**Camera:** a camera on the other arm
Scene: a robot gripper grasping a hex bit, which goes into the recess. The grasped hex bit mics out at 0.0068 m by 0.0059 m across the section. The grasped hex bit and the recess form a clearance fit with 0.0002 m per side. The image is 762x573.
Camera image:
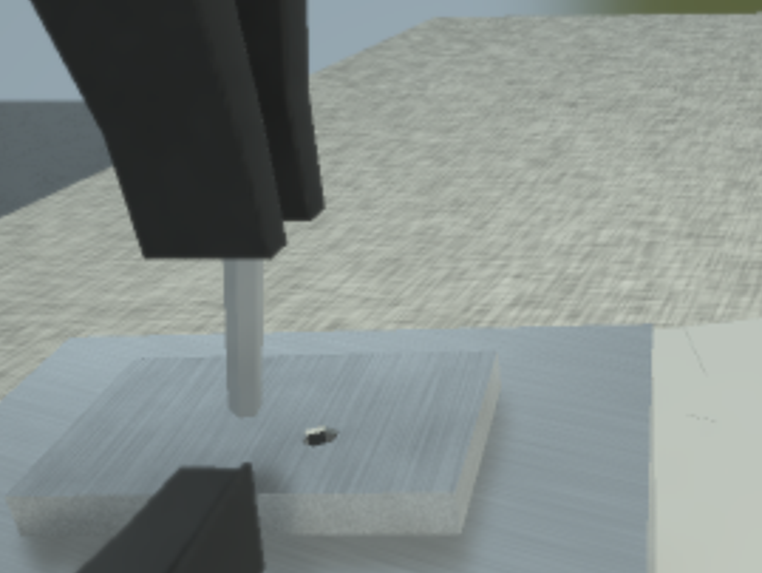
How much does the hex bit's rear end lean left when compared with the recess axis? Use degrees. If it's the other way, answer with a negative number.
-8
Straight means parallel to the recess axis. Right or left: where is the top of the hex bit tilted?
right
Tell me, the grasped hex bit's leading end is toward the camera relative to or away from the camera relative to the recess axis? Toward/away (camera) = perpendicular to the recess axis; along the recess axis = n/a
away
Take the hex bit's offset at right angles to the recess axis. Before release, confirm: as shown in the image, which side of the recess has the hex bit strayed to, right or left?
Left
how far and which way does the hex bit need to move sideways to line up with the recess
13.1 mm right
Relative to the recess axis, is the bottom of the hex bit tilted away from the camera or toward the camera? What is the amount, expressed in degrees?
away, 30°
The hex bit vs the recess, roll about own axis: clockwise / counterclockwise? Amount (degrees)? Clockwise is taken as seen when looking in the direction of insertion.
Hard to tell from this view: somewhere between 35° clockwise and 3° counterclockwise. A closer look or another angle would help.
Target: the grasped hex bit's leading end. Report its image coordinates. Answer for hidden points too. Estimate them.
x=245, y=406
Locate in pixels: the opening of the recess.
x=318, y=436
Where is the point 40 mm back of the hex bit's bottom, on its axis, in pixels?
x=243, y=270
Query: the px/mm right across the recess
5.0
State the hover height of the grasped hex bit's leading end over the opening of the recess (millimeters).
7.4 mm
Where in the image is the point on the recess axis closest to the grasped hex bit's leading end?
x=312, y=403
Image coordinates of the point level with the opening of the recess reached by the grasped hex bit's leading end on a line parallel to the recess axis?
x=252, y=438
